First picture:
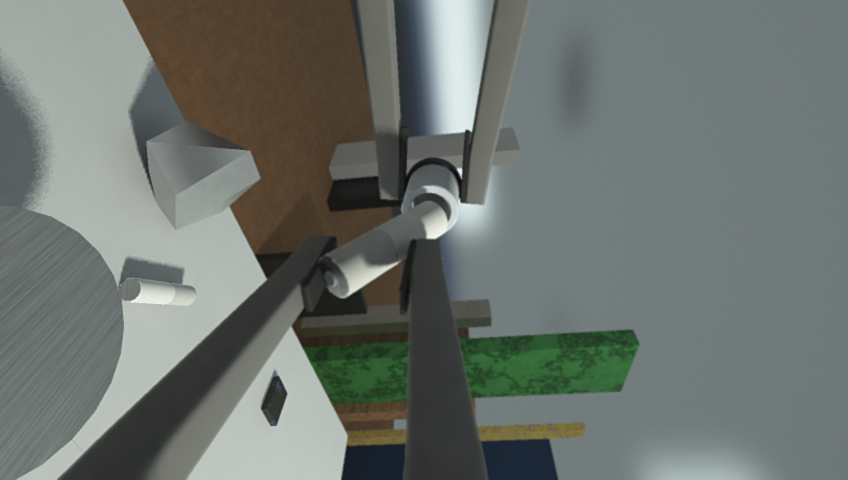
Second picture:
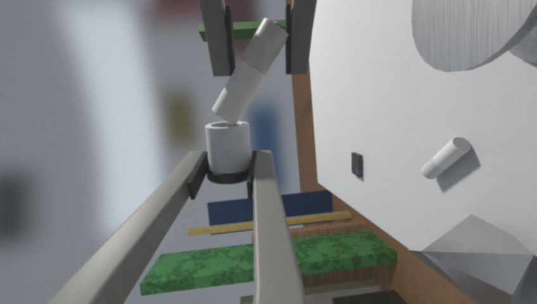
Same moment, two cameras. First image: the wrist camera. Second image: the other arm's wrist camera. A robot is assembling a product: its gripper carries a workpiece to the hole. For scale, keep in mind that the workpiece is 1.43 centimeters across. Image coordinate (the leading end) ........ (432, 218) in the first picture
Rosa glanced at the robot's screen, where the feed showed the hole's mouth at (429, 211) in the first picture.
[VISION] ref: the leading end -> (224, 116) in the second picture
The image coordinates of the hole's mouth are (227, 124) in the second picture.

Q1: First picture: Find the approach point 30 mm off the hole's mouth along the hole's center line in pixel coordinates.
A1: (423, 251)
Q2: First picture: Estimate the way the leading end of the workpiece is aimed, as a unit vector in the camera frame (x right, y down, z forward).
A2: [0.62, -0.40, 0.68]
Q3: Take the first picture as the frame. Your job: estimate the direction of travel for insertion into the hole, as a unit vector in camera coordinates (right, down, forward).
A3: [0.08, -0.50, 0.86]
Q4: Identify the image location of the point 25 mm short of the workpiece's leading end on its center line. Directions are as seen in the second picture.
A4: (249, 73)
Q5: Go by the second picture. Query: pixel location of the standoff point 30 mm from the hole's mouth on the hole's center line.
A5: (223, 62)
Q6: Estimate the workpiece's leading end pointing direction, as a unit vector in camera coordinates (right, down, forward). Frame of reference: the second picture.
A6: [-0.54, 0.81, 0.23]
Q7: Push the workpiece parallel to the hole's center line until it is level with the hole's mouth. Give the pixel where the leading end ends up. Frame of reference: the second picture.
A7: (224, 124)
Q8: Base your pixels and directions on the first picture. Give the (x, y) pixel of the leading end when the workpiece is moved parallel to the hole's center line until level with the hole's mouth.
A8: (433, 213)
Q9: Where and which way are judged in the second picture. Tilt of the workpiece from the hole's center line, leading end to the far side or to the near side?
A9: far side
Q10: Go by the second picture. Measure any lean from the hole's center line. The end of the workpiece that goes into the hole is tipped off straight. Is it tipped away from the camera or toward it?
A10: away
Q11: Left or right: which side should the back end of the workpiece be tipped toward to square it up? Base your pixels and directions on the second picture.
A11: Left
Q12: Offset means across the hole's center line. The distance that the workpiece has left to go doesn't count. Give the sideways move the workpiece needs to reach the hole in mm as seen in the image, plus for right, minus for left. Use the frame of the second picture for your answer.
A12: +1.3 mm
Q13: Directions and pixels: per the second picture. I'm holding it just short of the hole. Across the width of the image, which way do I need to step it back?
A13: To the right.
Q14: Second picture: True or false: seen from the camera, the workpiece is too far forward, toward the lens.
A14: False
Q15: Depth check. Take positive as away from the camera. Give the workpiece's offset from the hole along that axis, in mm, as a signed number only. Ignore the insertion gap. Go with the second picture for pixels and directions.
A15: +1.2
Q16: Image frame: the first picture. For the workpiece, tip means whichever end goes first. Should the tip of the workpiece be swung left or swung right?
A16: It should be swung left.
